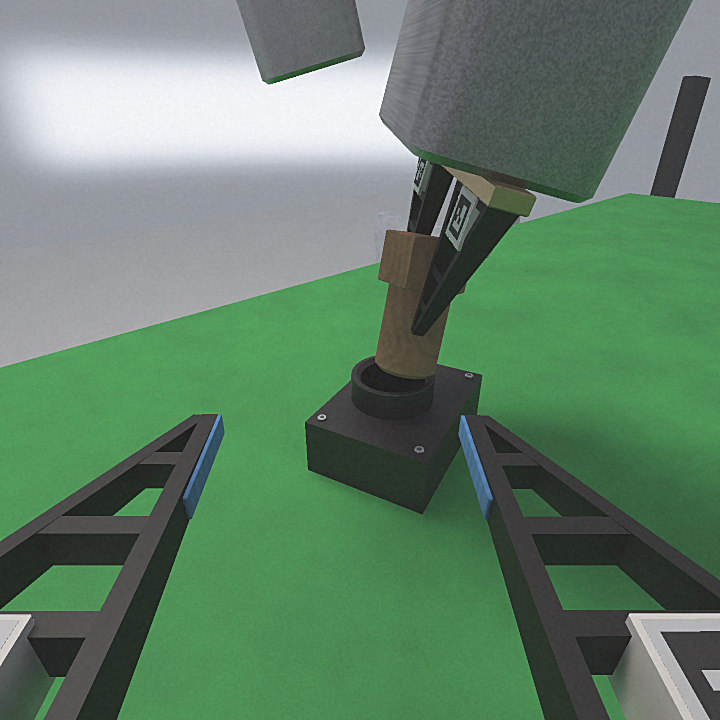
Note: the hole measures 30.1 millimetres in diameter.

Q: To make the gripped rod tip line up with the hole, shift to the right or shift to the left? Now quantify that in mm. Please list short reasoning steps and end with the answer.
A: Bottom at (404, 369), hole at (392, 373)
Gap along the axis ≈ 4.0 mm
Pushed straight in, it lands at (403, 377)
Its miss has a component of 10.9 px to the right
Scale that way ≈ 2.18 px/mm
Offset = 10.9 / 2.18 = 5.0 mm
So: 5.0 mm left

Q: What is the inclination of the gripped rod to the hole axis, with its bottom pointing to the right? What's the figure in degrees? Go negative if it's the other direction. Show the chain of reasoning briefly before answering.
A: Bottom at (404, 369)
50 mm back along its center line: (427, 258)
If it were straight, that would be at (409, 260)
The difference has a component of 17.8 px to the right
At about 2.45 px/mm, that's 17.8 / 2.45 = 7.3 mm
Its top leans asin(7.3 / 50) = 8° that way, so its bottom points to the left
So: -8

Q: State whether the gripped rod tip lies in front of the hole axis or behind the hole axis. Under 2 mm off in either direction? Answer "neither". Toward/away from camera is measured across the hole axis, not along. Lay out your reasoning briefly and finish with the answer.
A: Bottom at (404, 369), hole at (392, 373)
Gap along the axis ≈ 4.0 mm
Pushed straight in, it lands at (403, 377)
Its miss has a component of 3.5 px toward the viewer
Scale that way ≈ 1.09 px/mm
Offset = 3.5 / 1.09 = 3.2 mm
So: In front

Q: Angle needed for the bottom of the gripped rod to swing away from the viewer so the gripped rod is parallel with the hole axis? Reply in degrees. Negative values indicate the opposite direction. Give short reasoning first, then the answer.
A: If it were straight, the gripped rod would be seen about 61° from end-on
It's seen about 72° from end-on
Its top leans 72 - 61 = 11° away from the viewer, so its bottom points toward the viewer
So: 11

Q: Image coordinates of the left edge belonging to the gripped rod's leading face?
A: (378, 364)

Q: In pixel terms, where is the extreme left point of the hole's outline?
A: (360, 371)

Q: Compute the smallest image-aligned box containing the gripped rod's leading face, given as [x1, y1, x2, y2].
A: [378, 360, 429, 379]

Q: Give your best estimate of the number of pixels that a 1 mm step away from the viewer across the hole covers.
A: 1.1

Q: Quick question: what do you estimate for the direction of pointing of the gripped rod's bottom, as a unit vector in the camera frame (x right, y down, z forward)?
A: [-0.17, 0.94, 0.30]
